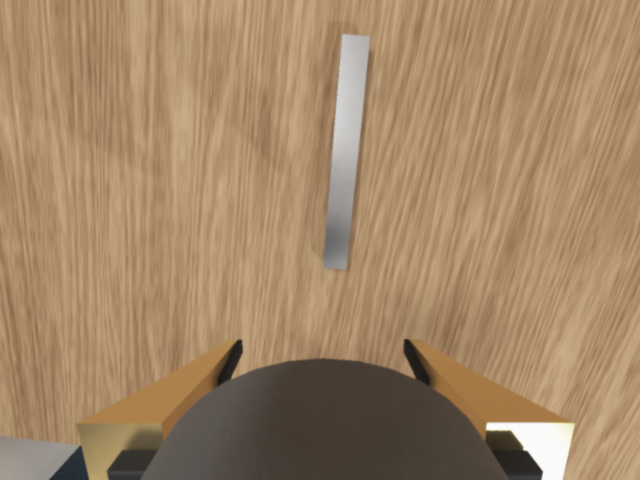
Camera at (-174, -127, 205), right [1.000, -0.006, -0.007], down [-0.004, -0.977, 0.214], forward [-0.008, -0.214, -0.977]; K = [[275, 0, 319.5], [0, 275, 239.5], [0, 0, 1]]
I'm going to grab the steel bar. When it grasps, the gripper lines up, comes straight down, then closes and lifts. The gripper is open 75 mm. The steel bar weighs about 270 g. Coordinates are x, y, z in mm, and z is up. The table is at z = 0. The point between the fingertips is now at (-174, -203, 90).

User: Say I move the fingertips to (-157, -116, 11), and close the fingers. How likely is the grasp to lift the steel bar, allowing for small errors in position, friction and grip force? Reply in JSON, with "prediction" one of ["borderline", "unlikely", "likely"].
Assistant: {"prediction": "borderline"}

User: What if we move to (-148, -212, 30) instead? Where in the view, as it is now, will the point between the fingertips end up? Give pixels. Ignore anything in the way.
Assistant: (360, 306)

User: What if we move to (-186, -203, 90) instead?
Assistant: (298, 346)

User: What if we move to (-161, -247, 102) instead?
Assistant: (351, 447)

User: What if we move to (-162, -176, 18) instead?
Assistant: (339, 251)
